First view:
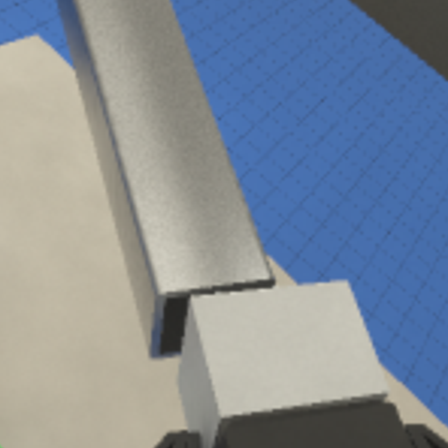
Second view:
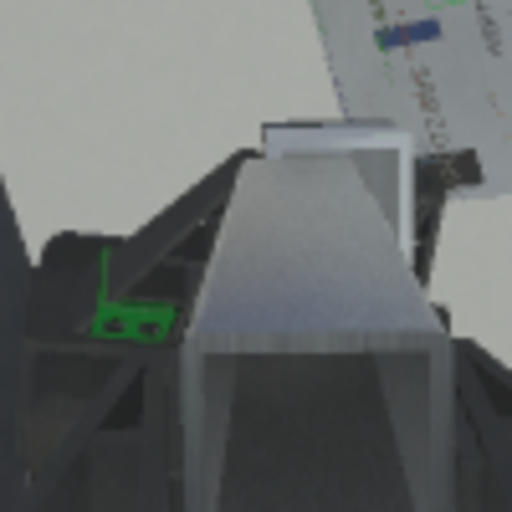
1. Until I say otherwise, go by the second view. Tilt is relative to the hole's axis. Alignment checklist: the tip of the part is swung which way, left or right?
right
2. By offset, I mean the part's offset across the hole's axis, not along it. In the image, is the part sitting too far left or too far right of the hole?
Left
